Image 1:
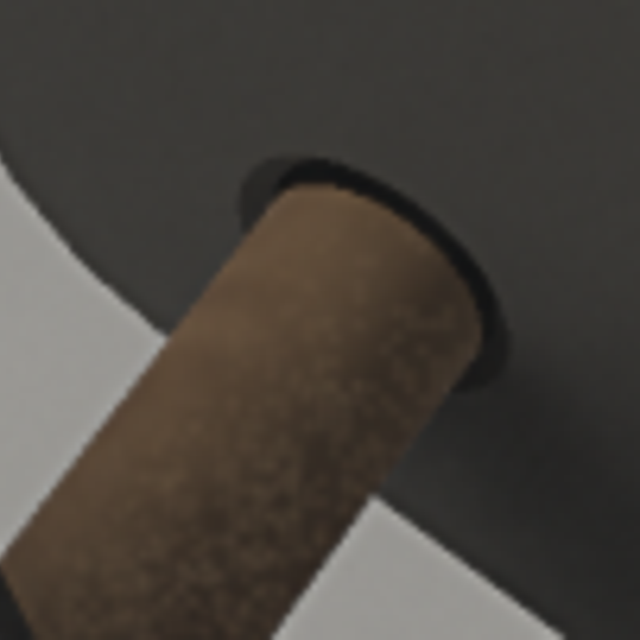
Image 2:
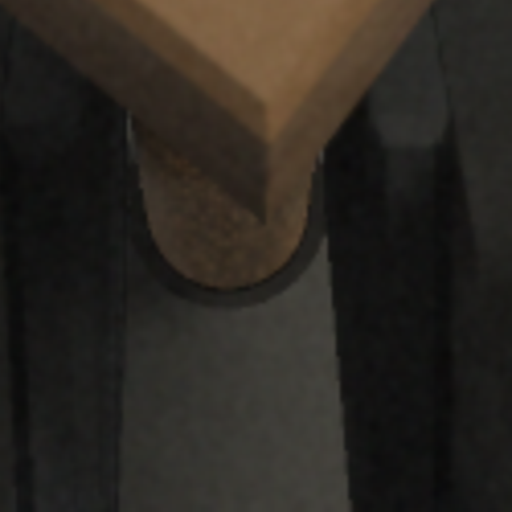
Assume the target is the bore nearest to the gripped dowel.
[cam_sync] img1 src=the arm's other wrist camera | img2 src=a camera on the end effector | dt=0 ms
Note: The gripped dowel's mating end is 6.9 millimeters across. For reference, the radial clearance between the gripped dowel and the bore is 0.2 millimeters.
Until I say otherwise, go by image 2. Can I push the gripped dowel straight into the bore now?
Yes. It's lined up and straight, so slide it straight in.
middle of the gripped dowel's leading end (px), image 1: (372, 279)
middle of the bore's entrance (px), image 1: (371, 274)
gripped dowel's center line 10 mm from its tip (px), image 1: (190, 523)
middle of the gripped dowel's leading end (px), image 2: (227, 202)
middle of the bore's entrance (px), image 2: (226, 199)
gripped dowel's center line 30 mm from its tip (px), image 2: (222, 32)
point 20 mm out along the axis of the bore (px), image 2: (224, 95)
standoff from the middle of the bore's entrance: 0 mm
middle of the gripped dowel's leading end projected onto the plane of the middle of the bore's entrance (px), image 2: (227, 203)
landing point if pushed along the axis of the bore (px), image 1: (375, 275)
